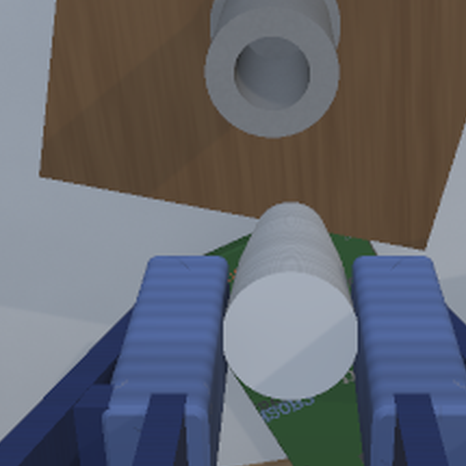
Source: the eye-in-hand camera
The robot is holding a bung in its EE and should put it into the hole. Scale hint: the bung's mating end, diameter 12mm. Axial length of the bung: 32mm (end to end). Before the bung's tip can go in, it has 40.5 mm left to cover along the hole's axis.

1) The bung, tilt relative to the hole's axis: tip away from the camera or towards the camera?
away

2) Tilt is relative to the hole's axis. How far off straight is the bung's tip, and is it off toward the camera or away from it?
11°, away from the camera

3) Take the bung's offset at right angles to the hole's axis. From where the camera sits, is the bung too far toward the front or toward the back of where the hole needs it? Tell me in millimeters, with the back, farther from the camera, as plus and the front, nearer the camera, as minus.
+10 mm

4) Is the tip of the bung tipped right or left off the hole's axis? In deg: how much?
0°
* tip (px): (290, 237)
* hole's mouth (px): (272, 74)
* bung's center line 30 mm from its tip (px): (290, 327)
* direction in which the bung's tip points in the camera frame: [0.00, -0.26, 0.97]
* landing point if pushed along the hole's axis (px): (290, 129)
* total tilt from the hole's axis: 11°
